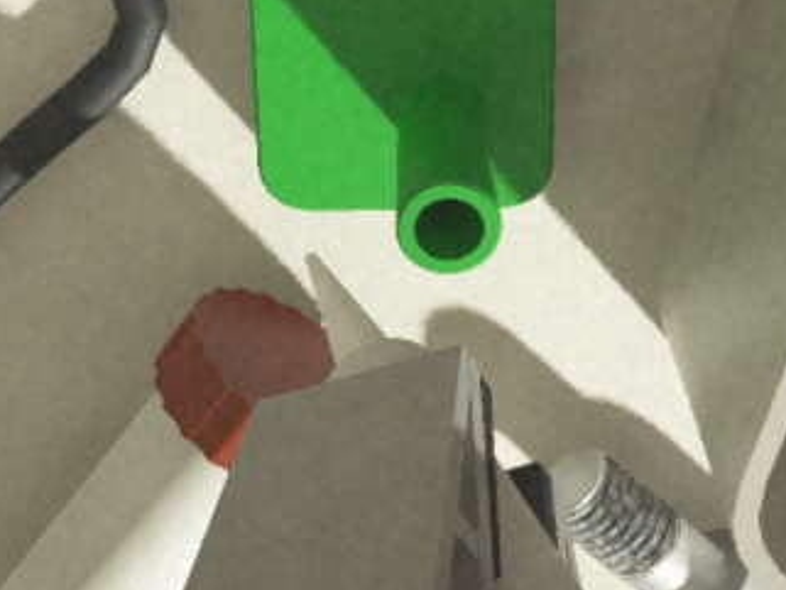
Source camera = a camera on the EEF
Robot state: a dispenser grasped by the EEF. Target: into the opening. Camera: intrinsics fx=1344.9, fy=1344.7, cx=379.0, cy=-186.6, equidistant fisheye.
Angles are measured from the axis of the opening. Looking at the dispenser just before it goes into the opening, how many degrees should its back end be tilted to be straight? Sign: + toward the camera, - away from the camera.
+6.5°
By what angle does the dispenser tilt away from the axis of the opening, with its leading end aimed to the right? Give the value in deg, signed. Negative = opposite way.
-20.8
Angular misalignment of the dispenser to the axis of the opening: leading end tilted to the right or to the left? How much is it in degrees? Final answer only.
left, 20.8 degrees
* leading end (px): (311, 257)
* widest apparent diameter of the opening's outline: 71 px
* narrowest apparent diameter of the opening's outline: 62 px
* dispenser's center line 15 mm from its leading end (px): (366, 358)
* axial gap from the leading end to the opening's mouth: 6.2 mm
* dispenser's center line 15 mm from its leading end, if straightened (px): (297, 344)
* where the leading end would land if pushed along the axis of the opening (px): (315, 226)
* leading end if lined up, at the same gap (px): (450, 260)
